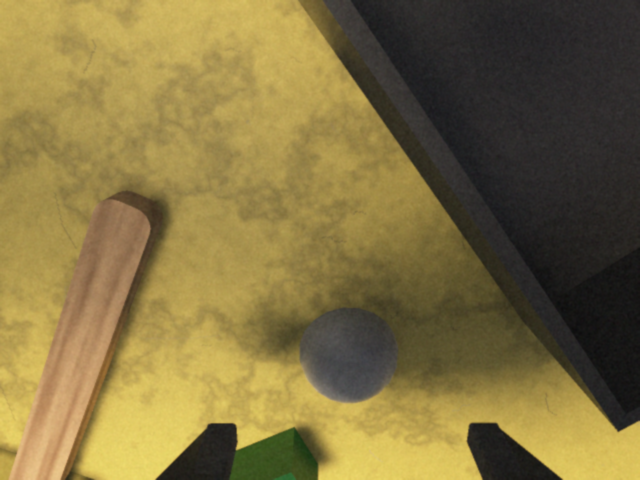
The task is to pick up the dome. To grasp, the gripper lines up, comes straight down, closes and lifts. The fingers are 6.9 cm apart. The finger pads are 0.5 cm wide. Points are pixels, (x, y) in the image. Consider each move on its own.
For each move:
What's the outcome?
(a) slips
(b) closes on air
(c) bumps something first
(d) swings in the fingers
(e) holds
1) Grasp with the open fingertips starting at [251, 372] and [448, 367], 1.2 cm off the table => a
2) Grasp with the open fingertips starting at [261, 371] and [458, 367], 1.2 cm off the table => a
